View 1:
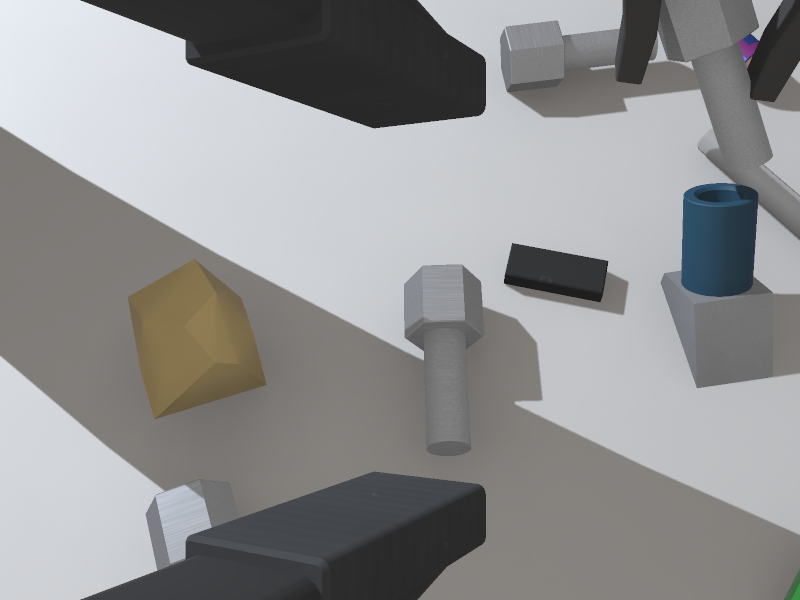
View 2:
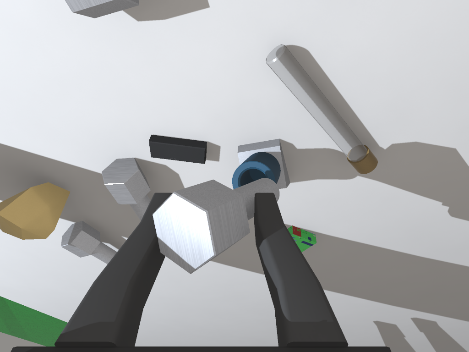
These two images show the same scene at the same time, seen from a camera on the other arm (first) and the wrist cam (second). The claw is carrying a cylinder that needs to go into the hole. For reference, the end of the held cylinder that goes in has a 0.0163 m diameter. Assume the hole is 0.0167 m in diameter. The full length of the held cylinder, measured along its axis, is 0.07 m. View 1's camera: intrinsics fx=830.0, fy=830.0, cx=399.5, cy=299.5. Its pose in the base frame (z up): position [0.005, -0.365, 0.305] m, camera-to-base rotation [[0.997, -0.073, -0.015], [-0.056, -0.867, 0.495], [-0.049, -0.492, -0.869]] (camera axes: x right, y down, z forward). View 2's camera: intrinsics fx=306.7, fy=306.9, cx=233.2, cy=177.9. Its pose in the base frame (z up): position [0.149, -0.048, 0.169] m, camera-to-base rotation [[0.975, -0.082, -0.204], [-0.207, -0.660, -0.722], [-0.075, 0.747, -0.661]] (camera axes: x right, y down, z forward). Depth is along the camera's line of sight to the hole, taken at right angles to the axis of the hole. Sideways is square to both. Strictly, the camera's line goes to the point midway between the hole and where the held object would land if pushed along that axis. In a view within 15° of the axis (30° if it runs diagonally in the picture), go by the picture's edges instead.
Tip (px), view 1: (749, 161)
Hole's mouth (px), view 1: (720, 193)
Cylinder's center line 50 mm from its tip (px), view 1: (708, 31)
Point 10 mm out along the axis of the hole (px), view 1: (721, 168)
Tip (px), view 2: (266, 192)
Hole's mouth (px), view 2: (253, 182)
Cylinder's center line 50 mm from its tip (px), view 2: (214, 217)
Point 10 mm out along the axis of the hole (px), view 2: (250, 187)
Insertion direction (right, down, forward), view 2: [0.23, -0.23, 0.95]
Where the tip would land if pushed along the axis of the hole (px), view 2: (268, 186)
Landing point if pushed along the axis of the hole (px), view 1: (747, 193)
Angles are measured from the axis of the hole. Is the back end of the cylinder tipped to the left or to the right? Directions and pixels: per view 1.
left
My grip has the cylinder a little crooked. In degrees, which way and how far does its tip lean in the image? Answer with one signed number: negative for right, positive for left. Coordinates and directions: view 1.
-18.2°
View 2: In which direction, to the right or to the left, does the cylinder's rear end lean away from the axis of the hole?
Left
